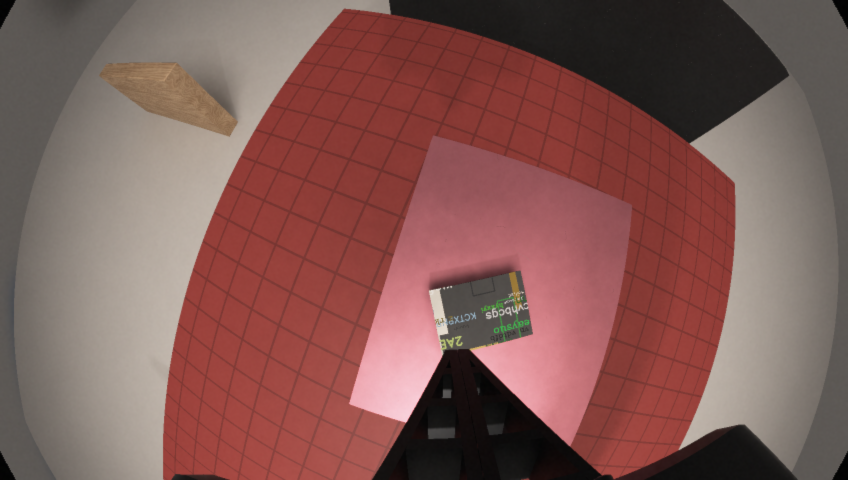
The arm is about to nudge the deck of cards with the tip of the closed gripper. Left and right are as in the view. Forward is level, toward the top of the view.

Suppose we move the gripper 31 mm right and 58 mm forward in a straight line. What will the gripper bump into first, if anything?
Nothing
